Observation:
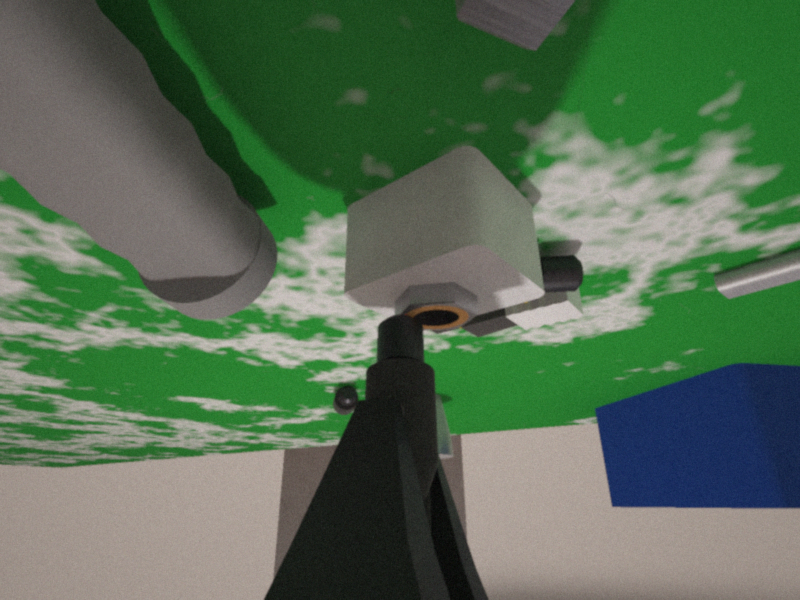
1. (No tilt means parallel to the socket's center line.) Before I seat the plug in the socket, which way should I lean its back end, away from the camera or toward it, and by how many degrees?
Away from the camera, by 10 degrees.
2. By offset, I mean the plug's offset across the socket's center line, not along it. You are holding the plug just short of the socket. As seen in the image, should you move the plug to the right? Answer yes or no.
Yes
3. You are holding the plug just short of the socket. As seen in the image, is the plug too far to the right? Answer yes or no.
No
